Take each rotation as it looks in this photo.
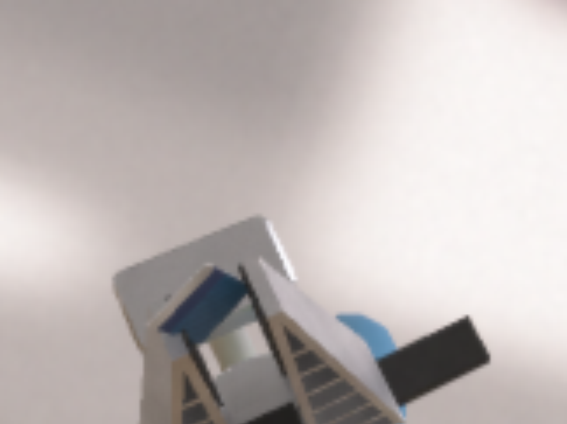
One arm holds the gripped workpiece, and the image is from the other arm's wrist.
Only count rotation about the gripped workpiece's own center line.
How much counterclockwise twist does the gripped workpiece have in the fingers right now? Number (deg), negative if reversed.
20
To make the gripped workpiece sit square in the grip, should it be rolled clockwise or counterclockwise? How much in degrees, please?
20 degrees clockwise
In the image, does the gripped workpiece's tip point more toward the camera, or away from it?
toward
